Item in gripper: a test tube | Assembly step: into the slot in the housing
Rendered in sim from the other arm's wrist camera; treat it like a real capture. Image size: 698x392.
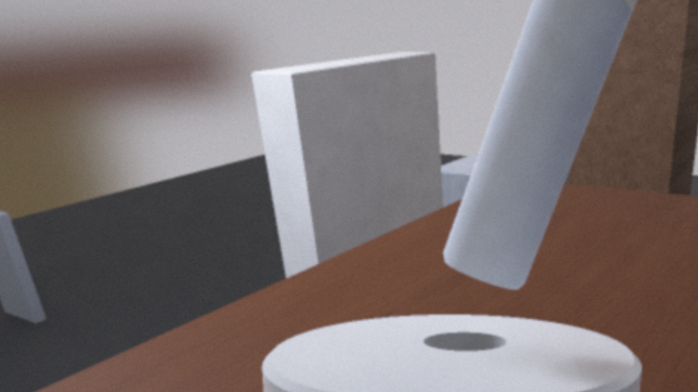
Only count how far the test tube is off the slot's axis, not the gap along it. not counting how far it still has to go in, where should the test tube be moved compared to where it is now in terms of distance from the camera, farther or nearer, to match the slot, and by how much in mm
farther, 5.1 mm

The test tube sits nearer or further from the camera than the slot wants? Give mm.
Nearer, 5.1 mm.

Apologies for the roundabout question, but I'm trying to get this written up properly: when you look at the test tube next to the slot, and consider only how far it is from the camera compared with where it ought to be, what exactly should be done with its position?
Move it farther from the camera

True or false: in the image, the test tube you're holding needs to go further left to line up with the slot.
True

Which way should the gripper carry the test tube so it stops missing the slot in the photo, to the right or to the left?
It should carry it to the left.

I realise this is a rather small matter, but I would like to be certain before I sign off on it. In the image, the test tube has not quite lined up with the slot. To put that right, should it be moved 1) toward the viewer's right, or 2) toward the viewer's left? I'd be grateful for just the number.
2

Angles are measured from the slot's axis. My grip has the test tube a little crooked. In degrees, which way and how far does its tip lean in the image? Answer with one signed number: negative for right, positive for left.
19.7°

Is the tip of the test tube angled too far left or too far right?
Too far left
